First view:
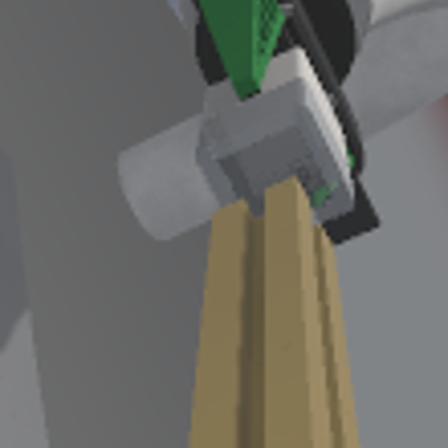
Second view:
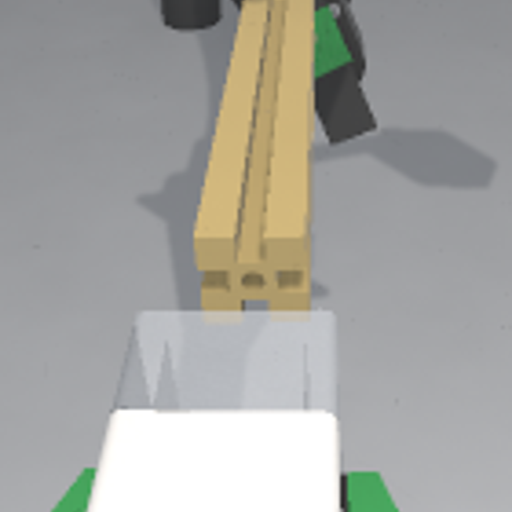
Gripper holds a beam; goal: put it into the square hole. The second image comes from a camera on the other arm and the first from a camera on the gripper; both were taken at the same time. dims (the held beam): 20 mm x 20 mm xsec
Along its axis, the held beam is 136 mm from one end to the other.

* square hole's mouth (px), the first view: (275, 180)
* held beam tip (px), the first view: (274, 230)
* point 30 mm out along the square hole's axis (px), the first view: (276, 235)
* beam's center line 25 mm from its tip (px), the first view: (274, 286)
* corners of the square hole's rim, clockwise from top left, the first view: (217, 161), (296, 126), (332, 198), (256, 232)
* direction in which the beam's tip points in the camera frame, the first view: [-0.12, -0.35, 0.93]
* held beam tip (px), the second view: (253, 281)
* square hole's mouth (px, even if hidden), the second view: (241, 383)
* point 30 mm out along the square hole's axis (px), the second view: (253, 270)
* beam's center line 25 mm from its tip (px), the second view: (260, 206)
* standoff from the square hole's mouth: 27.3 mm
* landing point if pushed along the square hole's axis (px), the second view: (242, 385)
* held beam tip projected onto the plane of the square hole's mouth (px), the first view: (273, 181)
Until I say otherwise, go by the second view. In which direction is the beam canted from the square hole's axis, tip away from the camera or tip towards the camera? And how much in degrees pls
0 degrees
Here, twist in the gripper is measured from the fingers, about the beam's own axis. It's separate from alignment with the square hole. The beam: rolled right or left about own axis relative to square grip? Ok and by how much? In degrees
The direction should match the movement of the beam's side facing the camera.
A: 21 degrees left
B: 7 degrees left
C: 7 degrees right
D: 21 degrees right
D
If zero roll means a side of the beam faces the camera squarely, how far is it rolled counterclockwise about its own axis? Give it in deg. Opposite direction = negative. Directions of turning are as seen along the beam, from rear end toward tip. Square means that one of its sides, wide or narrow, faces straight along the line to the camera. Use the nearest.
-9
